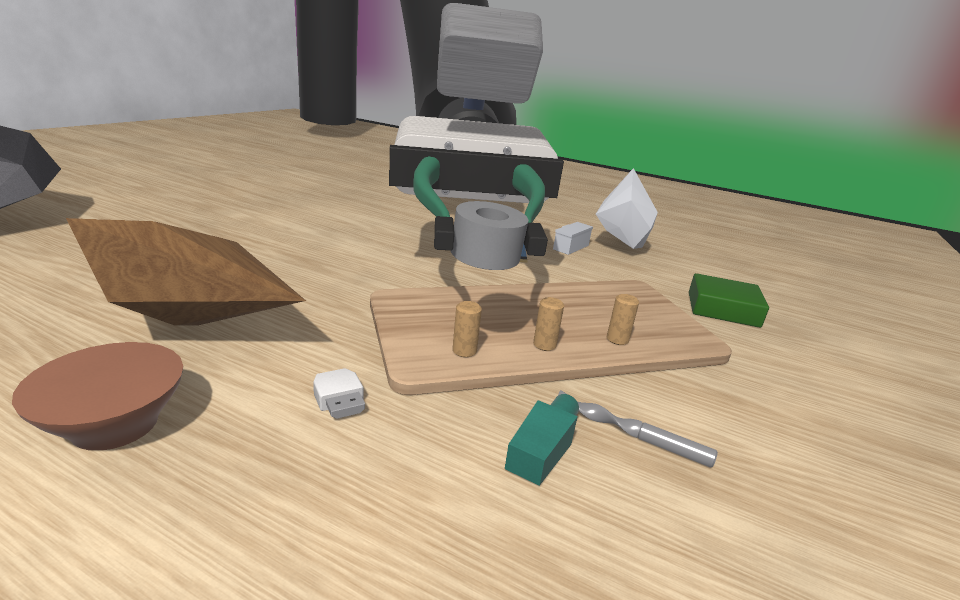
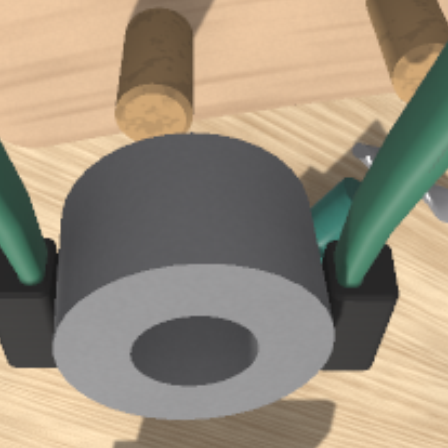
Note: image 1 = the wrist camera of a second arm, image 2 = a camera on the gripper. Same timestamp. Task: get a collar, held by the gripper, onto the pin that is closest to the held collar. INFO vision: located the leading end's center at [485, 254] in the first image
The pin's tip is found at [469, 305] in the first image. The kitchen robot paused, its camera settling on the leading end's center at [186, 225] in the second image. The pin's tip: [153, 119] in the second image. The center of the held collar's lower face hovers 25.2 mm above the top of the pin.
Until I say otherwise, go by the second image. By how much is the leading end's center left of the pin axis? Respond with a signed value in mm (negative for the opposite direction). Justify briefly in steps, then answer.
Leading end at [186, 225], pin at [153, 119]
Gap along the axis ≈ 25.2 mm
Pushed straight on, it lands at [187, 107]
Its miss has a component of 33.2 px right
Scale that way ≈ 6.58 px/mm
Offset = 33.2 / 6.58 = 5.0 mm
Answer: -5.0
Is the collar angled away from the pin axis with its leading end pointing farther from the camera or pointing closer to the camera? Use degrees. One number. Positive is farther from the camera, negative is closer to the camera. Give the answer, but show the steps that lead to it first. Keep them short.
If it were straight, the collar would be seen about 45° from end-on
It's seen about 48° from end-on
Its back end leans 48 - 45 = 3° farther from the camera, so its leading end points closer to the camera
Answer: -3
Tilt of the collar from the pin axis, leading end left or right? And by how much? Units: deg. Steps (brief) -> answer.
Leading end at [186, 225]
10 mm back along its center line: [190, 286]
If it were straight, that would be at [185, 284]
The difference has a component of 4.9 px right
At about 8.34 px/mm, that's 4.9 / 8.34 = 0.6 mm
Its back end leans asin(0.6 / 10) = 3° that way, so its leading end points left
Answer: left, 3 degrees
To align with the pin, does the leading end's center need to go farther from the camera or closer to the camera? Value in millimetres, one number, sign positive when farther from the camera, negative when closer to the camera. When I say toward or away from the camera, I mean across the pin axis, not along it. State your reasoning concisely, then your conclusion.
The second image: leading end at [186, 225], pin at [153, 119]
The first image: leading end at [485, 254], pin at [469, 305]
Let g be the gap along the axis, d the offset away from the second image's camera, and s the offset to the right in the second image
s ≈ 5.0 mm
In the second image it looks 13.2 mm out along the axis: 0.61 g + 0.79 d - 0.03 s = 13.2
In the first image it looks 23.8 mm out along the axis: 0.89 g - 0.45 d + 0.03 s = 23.8
Solving: g = 25.3 mm, d = -2.6 mm
Answer: 2.6
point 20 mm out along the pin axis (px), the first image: [473, 266]
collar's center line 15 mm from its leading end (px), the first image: [490, 223]
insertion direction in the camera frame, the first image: [-0.10, 0.89, 0.44]
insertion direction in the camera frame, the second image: [0.01, -0.79, 0.62]
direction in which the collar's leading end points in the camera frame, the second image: [-0.05, -0.81, 0.58]
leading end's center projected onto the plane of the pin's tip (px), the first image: [479, 303]
